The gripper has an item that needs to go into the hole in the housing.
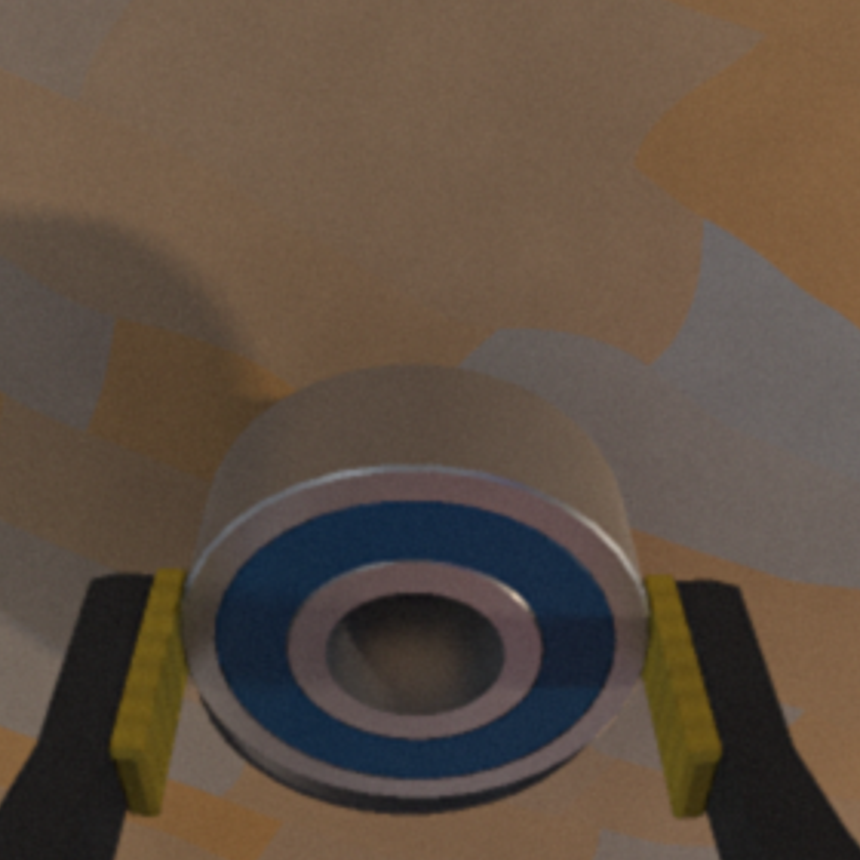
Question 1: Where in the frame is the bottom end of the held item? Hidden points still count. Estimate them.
[415, 545]
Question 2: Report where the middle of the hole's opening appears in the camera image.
[404, 695]
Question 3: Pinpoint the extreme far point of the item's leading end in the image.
[413, 687]
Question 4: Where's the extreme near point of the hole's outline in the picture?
[404, 556]
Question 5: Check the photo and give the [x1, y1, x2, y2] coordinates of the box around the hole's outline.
[219, 557, 590, 803]
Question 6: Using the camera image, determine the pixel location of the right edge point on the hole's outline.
[589, 694]
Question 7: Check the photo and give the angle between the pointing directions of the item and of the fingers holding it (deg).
0
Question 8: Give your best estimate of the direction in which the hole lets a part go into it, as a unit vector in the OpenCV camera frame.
[-0.09, -0.44, 0.90]
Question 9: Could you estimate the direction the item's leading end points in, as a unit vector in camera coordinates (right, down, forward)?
[-0.09, -0.44, 0.90]
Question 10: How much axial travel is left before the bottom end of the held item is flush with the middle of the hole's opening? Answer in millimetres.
1.7 mm
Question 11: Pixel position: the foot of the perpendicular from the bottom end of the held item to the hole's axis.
[404, 708]
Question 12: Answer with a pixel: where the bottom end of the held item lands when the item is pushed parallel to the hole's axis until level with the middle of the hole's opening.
[415, 531]
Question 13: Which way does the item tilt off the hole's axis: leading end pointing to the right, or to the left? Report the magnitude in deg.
0°
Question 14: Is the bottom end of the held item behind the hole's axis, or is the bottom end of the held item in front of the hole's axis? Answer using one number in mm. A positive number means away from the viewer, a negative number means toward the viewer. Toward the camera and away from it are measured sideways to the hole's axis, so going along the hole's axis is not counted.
-20.0
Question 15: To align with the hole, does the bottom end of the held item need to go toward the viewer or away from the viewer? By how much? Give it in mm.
20.0 mm away
